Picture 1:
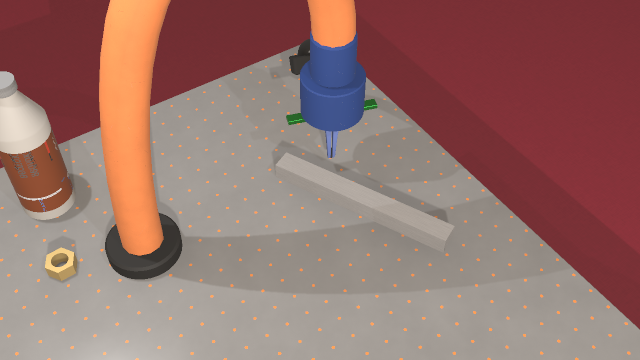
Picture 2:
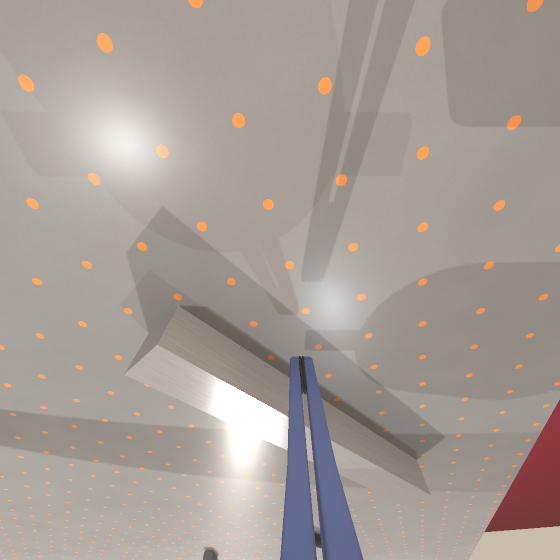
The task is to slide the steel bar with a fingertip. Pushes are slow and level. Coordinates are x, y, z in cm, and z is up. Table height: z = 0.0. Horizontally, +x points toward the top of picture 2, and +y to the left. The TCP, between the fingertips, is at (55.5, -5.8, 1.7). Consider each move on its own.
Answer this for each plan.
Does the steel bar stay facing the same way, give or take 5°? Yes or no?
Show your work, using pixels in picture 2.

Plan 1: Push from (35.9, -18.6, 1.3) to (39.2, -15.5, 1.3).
Center of mass: (320, 432)
Path: (430, 494) to (406, 480)
The line of the push goes through the center of mass.
That leaves almost no lever to turn it.
Answer: Yes

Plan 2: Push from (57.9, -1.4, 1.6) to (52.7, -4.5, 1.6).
Center of mass: (320, 432)
Path: (192, 318) to (272, 392)
Looking along the push, its line passes 0.1 cm left of the center of mass.
That leaves almost no lever to turn it.
Answer: Yes

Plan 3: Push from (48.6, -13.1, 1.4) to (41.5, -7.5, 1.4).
Center of mass: (320, 432)
Path: (412, 427) to (313, 472)
Looking along the push, its line passes 3.8 cm left of the center of mass.
Pushing on the left turns it clockwise.
Answer: No

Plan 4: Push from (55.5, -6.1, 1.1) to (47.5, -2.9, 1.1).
Center of mass: (320, 432)
Path: (305, 348) to (249, 431)
Looking along the push, its line passes 4.3 cm right of the center of mass.
Pushing on the right turns it counterclockwise.
Answer: No

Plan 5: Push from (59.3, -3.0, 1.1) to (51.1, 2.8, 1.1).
Center of mass: (320, 432)
Path: (230, 283) to (145, 402)
Looking along the push, its line passes 10.4 cm right of the center of mass.
Pushing on the right turns it counterclockwise.
Answer: No

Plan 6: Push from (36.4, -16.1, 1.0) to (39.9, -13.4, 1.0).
Center of mass: (320, 432)
Path: (403, 489) to (383, 474)
The line of the push goes through the center of mass.
That leaves almost no lever to turn it.
Answer: Yes
